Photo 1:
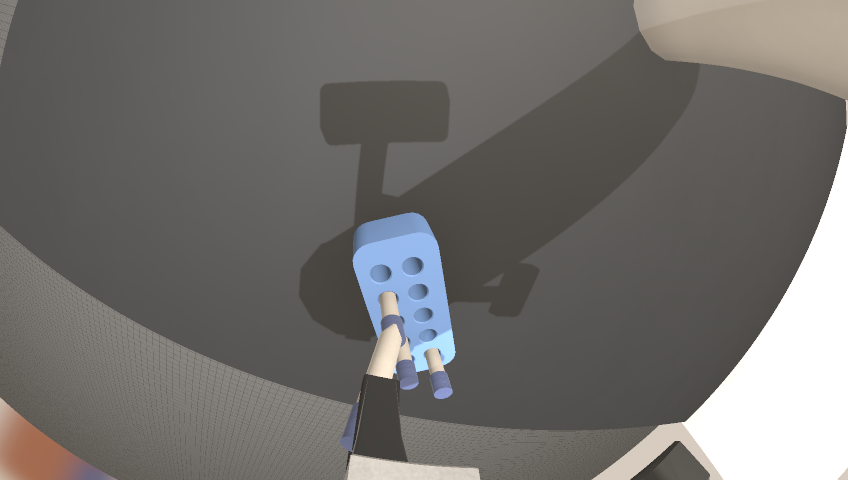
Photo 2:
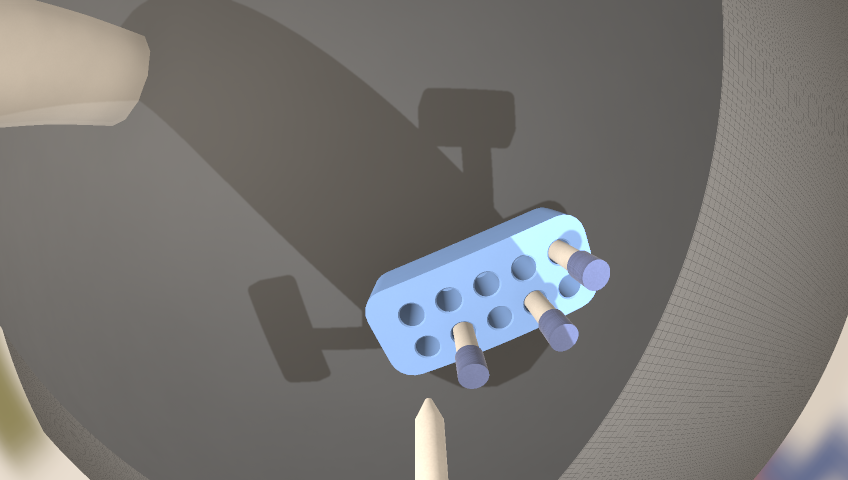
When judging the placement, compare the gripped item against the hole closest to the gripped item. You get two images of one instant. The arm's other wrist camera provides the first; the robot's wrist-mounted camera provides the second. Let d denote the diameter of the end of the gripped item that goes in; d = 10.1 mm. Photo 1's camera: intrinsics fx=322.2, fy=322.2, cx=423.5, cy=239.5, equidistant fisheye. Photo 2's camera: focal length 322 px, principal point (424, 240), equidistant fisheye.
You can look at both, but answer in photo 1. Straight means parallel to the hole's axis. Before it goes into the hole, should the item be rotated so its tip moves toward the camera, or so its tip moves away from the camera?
It should be rotated so its tip moves toward the camera.

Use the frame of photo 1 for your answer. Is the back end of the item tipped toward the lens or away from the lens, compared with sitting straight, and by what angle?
Toward the lens, 3°

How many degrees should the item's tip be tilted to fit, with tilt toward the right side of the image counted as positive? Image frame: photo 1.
-17°

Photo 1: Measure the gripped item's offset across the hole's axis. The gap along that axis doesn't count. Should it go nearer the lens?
Yes
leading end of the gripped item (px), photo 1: (394, 325)
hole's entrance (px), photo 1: (380, 274)
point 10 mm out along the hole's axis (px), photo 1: (381, 284)
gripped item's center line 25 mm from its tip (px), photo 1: (382, 363)
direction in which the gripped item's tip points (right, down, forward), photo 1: [0.11, -0.40, 0.91]
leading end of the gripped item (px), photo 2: (428, 399)
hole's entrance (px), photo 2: (428, 347)
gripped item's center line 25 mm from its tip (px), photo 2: (430, 461)
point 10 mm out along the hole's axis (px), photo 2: (428, 358)
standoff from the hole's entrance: 0.044 m
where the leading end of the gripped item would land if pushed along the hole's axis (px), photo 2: (428, 341)
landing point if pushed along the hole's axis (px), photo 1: (386, 275)
